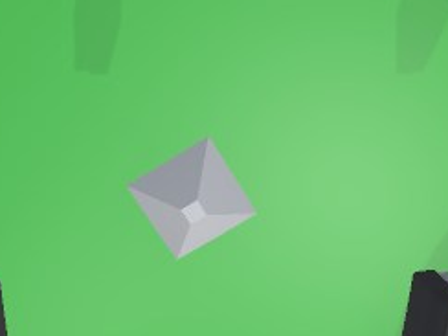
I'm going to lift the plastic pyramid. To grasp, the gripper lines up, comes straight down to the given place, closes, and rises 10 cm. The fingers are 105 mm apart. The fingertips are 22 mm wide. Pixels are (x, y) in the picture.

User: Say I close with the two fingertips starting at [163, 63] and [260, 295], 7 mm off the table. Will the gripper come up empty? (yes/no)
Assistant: yes
